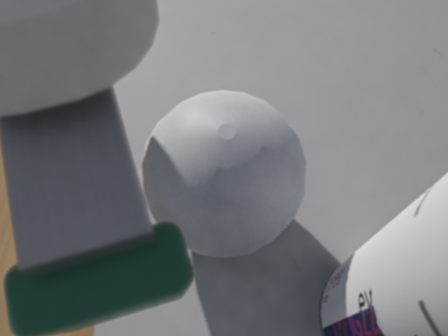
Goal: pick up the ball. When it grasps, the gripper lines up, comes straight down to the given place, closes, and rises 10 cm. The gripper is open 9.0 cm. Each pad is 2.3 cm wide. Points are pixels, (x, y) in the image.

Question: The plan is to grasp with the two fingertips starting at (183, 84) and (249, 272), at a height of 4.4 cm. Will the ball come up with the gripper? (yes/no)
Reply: yes
